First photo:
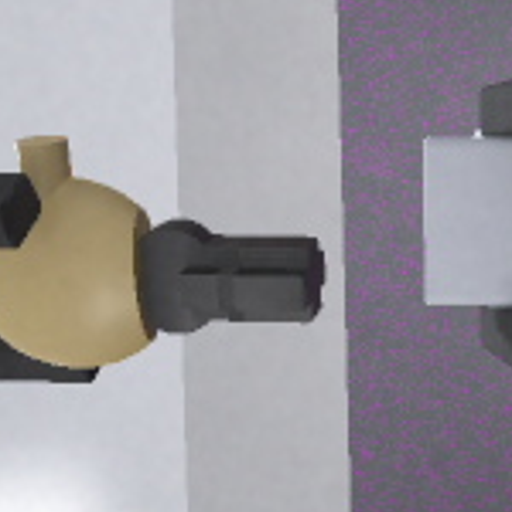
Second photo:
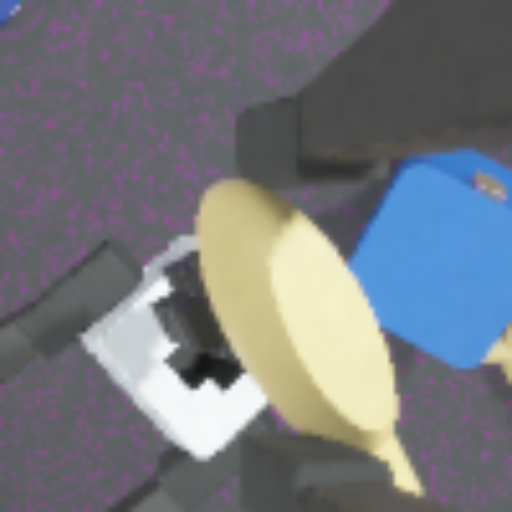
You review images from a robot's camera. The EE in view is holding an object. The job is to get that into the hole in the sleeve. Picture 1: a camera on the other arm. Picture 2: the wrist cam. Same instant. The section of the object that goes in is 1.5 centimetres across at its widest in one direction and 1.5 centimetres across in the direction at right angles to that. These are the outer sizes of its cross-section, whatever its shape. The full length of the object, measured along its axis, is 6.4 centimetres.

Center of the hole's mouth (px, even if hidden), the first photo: [436, 216]
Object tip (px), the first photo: [315, 279]
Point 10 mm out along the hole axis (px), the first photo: [384, 216]
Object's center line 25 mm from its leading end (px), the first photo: [187, 276]
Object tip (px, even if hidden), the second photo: [198, 299]
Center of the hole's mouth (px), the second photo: [210, 345]
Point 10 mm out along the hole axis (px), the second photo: [225, 350]
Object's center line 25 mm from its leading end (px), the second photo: [241, 308]
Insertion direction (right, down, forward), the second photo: [-0.28, 0.03, 0.96]
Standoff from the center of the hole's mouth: 23 mm
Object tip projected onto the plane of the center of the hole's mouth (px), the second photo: [166, 294]
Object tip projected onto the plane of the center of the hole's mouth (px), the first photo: [436, 280]
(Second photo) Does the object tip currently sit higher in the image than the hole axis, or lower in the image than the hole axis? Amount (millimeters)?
9 mm higher
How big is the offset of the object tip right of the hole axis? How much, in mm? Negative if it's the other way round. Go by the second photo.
-8
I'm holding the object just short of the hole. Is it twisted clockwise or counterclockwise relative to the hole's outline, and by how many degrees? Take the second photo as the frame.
Clockwise, 14.0 degrees.
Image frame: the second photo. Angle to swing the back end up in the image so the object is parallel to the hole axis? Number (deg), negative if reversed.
0.7
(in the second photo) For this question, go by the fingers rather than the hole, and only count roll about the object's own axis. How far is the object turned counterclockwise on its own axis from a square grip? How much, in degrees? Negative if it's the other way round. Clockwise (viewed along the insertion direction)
27.0
